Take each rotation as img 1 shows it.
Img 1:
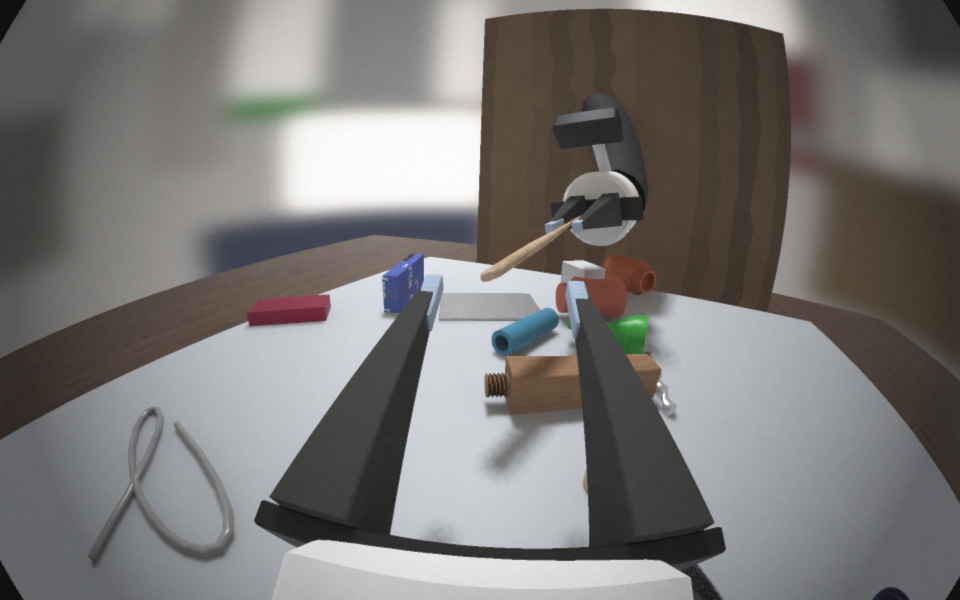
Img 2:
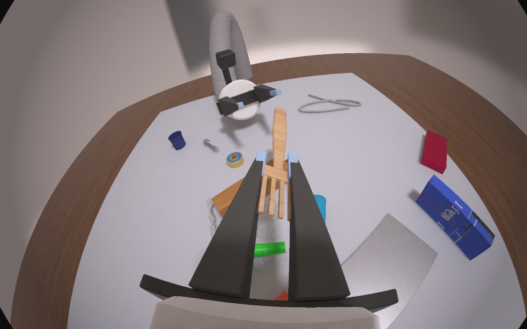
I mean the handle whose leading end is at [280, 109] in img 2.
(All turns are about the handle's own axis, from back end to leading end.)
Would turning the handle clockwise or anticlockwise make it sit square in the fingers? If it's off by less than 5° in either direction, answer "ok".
clockwise

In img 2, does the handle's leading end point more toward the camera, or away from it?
away

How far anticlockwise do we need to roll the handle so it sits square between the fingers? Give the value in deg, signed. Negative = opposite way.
-19
